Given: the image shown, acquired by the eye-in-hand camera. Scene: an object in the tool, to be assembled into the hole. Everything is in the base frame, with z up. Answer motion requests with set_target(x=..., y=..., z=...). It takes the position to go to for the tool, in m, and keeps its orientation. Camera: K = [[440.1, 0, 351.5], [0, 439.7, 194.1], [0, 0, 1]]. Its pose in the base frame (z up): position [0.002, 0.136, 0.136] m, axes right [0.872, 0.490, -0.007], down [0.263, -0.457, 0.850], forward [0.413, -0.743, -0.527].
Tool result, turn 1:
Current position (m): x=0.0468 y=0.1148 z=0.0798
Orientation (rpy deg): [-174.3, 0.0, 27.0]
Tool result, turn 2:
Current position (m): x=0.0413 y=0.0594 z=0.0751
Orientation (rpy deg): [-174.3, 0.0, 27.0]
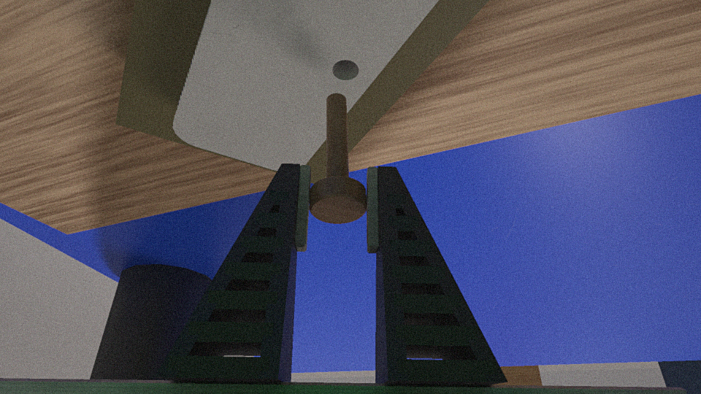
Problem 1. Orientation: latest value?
[-174.3, 0.0, 27.0]
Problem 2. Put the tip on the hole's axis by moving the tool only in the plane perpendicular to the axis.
set_target(x=0.0417, y=0.0638, z=0.0751)
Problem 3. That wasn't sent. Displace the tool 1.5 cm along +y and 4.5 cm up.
set_target(x=0.0413, y=0.0744, z=0.1201)
